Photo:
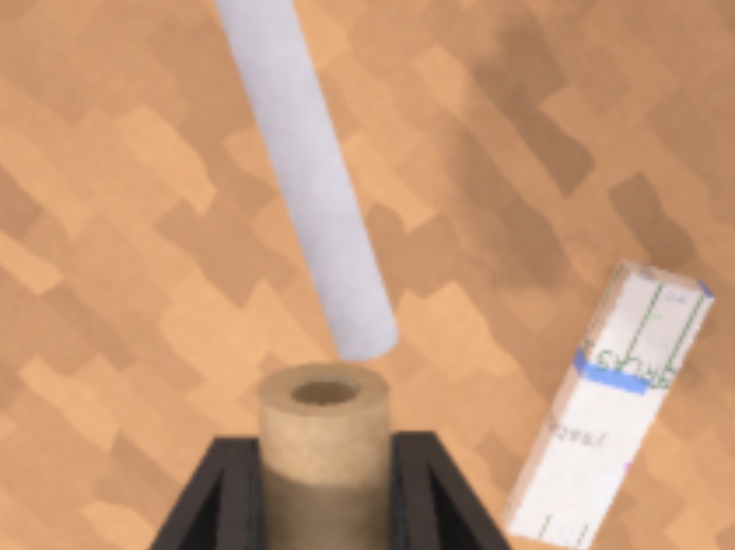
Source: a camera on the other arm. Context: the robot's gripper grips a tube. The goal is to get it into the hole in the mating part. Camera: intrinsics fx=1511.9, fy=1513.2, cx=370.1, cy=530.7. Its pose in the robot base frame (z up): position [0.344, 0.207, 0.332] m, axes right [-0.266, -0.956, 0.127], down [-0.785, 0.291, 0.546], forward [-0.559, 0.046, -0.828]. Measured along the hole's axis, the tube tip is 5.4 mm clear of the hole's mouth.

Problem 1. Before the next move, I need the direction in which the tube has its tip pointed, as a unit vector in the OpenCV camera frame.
[0.29, 0.78, 0.55]

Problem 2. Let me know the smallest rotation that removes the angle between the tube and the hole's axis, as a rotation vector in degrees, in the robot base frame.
[0, 3, -17]

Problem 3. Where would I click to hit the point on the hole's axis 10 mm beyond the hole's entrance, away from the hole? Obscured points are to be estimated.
(321, 300)

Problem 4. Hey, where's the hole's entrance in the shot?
(323, 389)

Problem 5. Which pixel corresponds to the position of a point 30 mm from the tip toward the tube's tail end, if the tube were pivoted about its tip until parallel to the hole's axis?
(365, 47)

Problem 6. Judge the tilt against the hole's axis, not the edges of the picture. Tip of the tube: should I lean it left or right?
Left.

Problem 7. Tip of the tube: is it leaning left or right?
Right.

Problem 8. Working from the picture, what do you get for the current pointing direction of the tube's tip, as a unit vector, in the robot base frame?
[-1.00, -0.02, 0.00]

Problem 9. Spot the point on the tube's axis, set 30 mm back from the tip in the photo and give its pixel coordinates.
(276, 69)

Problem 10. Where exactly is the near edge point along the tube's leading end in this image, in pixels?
(370, 359)

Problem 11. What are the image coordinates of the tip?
(368, 343)

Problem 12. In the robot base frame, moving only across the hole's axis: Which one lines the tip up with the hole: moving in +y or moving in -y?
+y

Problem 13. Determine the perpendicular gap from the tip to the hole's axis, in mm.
4.9 mm
